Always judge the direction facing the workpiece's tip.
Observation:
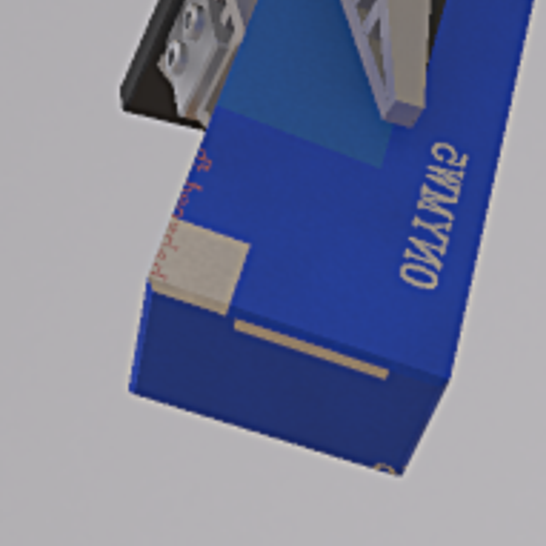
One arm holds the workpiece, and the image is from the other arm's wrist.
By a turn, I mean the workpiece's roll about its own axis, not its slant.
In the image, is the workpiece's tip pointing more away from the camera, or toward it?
toward
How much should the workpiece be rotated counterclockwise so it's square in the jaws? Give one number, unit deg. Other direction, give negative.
-10
